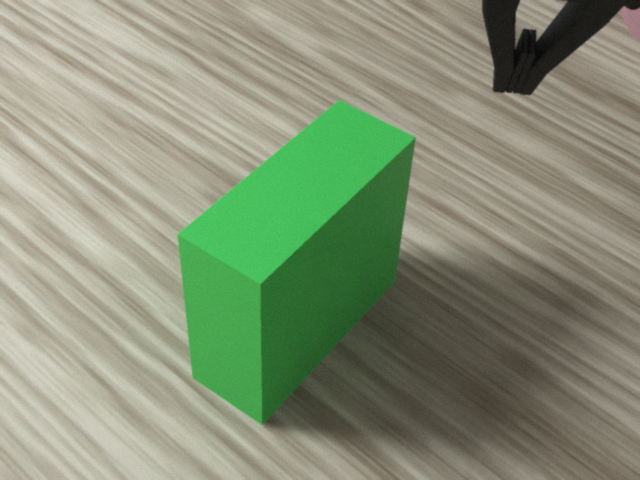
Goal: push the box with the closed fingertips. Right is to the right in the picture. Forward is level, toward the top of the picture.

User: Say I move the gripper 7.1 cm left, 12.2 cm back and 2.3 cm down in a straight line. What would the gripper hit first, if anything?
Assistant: Nothing
